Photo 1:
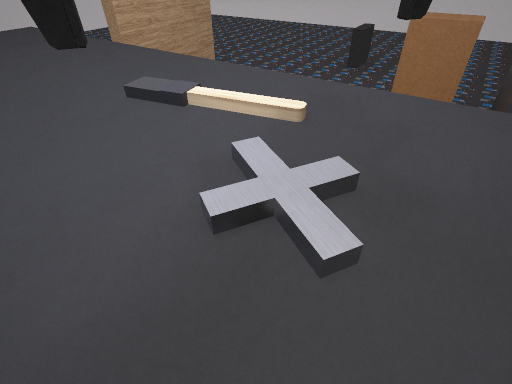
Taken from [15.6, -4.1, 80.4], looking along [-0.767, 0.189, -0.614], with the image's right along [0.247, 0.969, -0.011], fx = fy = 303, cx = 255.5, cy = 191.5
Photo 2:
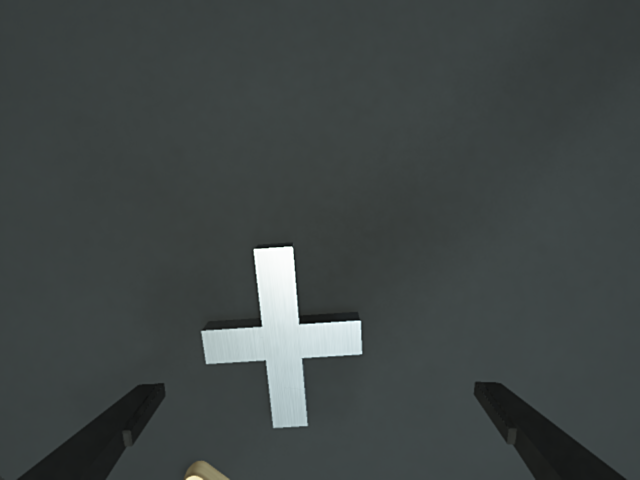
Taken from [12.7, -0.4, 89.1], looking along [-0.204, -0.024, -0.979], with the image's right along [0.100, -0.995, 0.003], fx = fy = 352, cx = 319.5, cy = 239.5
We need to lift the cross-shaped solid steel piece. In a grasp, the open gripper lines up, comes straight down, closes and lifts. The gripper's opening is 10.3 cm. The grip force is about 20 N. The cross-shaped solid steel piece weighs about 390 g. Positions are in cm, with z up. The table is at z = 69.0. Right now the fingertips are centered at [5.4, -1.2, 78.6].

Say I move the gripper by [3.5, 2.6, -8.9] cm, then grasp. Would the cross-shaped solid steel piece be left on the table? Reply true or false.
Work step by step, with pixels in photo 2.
Open fingertips: [186, 231] and [370, 230]
Their height above the table: 0.7 cm
Way in: clear.
Between the pads: nothing. They close 0.6 cm to the side of it.
Answer: true
